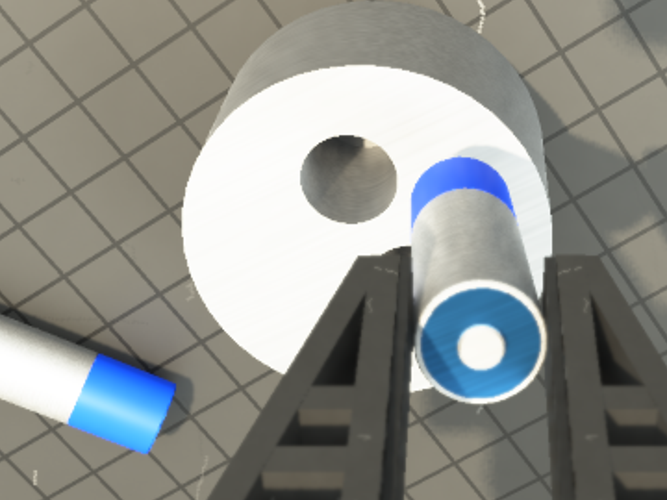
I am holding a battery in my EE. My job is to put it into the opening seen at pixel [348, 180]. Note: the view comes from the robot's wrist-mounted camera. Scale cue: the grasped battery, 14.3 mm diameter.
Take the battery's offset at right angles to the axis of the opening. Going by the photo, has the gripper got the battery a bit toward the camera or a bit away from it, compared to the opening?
A bit toward the camera, 4.5 mm.
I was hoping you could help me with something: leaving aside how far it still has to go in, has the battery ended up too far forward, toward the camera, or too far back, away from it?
forward
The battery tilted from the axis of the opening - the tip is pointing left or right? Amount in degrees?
left, 2°
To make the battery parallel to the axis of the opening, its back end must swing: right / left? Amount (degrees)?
left, 2°
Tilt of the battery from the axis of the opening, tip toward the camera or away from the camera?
away
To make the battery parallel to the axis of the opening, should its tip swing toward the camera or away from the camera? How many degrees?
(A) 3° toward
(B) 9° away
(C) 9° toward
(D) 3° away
C
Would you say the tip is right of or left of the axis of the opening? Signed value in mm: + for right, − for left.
+16.6
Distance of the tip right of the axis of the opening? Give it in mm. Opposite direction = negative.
+16.6
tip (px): [460, 204]
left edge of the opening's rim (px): [300, 174]
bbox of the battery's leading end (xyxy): [409, 156, 510, 252]
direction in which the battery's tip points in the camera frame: [-0.06, -0.34, 0.94]
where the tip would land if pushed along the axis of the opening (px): [461, 166]
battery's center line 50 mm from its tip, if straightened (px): [454, 405]
